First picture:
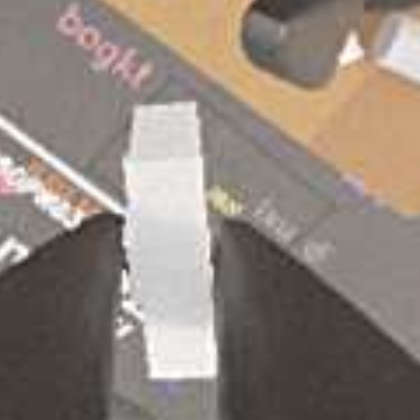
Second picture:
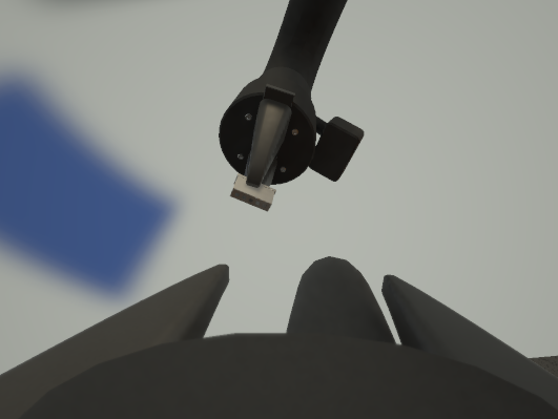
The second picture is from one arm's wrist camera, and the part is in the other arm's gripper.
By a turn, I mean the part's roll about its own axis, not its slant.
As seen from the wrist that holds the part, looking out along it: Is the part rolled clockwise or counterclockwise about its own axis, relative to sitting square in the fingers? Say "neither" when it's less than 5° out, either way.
counterclockwise
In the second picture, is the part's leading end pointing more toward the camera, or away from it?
toward
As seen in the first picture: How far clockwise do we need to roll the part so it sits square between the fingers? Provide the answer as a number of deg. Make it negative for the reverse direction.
9
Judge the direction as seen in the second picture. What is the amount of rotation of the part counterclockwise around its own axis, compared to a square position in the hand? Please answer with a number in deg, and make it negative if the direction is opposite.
-9
